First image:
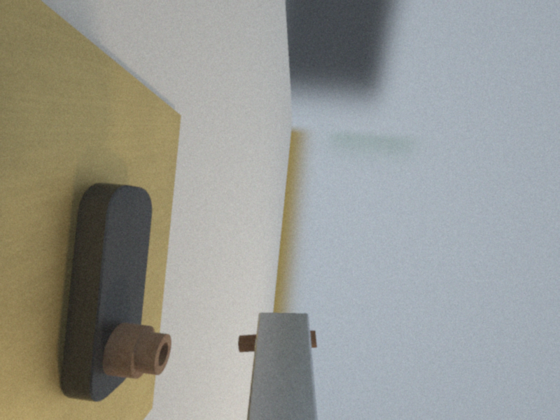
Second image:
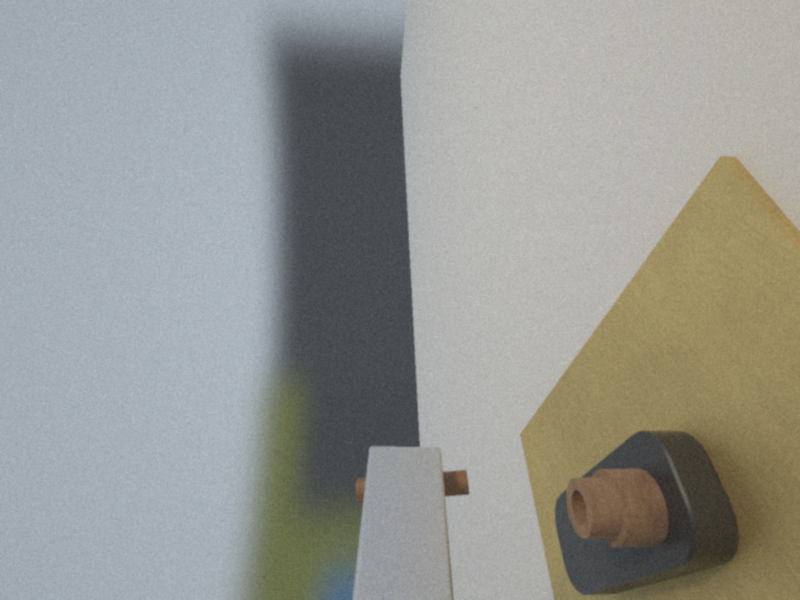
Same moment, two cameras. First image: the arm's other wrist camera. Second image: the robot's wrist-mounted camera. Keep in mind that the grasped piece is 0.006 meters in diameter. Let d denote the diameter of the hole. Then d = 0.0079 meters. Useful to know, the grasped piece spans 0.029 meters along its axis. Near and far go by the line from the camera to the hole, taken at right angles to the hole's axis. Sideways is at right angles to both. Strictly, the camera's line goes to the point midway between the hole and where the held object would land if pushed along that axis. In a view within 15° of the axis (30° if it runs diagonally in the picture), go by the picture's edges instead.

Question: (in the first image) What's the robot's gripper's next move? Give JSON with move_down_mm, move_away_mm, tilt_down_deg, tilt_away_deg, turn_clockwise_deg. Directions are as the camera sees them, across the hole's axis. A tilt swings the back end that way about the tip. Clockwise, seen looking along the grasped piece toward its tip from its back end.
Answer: {"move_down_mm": 6.7, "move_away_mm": -5.2, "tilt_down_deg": 10, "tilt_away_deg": 5, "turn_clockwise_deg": 0}

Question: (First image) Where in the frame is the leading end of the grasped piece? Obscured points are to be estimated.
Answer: (239, 343)

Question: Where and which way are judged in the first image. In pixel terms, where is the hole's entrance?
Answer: (163, 354)

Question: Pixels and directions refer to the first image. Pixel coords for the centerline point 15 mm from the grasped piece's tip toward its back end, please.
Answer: (279, 341)

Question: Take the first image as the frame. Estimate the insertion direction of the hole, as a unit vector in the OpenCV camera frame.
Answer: [-0.99, -0.09, 0.07]

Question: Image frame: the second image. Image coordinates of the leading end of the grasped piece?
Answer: (467, 482)

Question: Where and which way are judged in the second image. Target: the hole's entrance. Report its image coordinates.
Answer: (578, 507)

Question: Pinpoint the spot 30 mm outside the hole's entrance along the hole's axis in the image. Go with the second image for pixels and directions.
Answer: (459, 509)

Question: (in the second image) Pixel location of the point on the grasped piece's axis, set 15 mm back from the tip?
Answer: (410, 486)

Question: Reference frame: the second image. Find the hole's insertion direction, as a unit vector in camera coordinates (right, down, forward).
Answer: [1.00, 0.02, 0.08]

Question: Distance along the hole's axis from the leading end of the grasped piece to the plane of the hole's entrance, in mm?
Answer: 26.2 mm

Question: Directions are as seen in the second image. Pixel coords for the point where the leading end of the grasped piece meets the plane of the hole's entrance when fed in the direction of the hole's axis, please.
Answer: (565, 481)

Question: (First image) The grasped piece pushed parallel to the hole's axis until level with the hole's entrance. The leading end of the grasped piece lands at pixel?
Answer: (173, 335)
